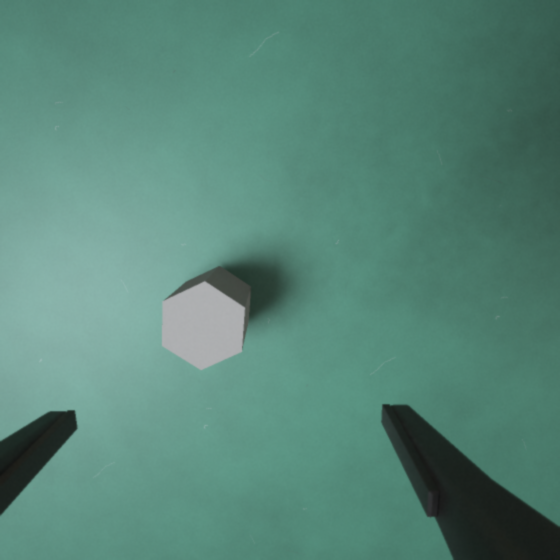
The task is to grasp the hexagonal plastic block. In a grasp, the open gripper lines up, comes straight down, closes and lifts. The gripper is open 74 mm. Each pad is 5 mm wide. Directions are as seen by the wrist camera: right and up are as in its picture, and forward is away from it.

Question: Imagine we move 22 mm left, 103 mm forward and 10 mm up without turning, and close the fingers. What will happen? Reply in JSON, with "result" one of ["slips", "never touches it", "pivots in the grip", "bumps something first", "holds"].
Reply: {"result": "holds"}

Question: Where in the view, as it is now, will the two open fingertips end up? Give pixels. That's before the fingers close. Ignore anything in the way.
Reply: [144, 324] and [284, 322]

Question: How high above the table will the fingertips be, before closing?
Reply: 23 mm

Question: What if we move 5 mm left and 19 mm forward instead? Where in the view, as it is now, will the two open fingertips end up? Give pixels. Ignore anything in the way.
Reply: [97, 394] and [347, 389]

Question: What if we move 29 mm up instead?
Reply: [77, 299] and [381, 295]

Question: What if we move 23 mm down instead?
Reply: [77, 511] and [381, 504]

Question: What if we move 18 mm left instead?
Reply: [4, 418] and [308, 412]

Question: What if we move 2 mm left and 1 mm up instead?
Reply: [68, 414] and [372, 408]

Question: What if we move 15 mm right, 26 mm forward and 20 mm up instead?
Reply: [171, 323] and [405, 319]

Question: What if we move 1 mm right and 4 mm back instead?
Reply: [72, 425] and [389, 418]
